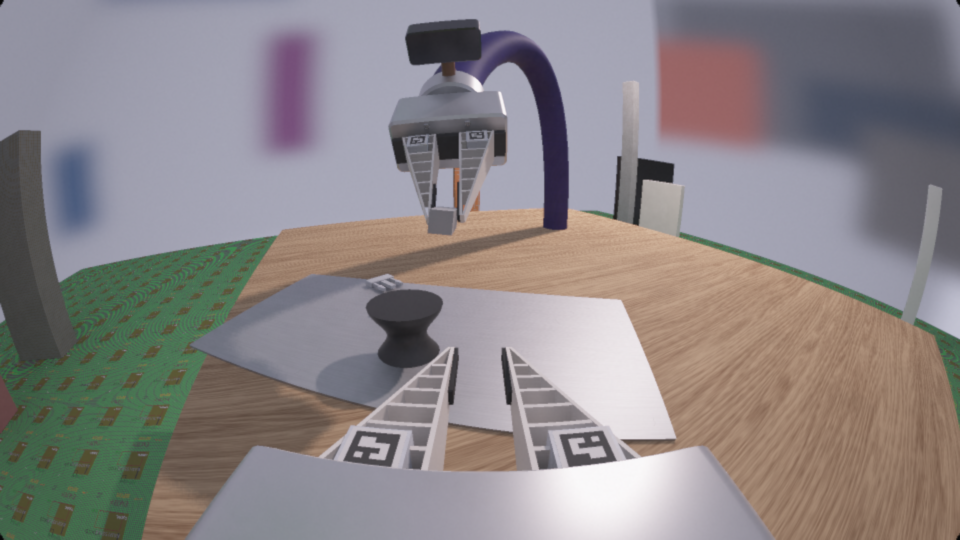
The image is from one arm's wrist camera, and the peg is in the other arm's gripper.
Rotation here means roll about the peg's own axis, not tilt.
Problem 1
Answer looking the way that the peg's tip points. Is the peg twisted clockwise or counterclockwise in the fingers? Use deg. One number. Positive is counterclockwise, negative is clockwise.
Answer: 9.2
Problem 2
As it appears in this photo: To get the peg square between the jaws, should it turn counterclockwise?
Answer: Yes
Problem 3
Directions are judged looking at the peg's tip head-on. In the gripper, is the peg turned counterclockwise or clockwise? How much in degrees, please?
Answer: Clockwise, 9.2 degrees
